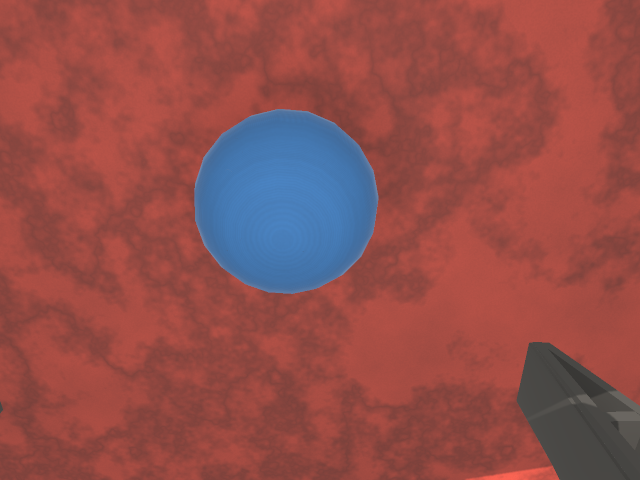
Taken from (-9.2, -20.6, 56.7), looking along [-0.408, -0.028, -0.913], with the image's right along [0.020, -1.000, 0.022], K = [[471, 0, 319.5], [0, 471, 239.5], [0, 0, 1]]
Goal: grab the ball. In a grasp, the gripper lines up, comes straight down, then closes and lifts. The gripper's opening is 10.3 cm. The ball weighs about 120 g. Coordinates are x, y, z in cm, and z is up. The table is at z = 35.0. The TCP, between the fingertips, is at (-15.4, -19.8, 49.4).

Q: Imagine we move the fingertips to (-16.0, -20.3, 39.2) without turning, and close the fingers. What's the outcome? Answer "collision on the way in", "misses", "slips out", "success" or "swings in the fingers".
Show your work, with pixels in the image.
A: Open fingertips: (166, 218) and (425, 215)
Their height above the table: 4.2 cm
Way in: clear.
The fingers overlap it by 3.1 cm from their tips.
Width at the pads: 7.1 cm
Once gripped, the pads press on it about 10° from head-on.
Weight: about 120 g
Center of mass: (287, 202), 0.4 cm horizontally from the middle of where it's gripped
The pads can hold that.
Answer: success
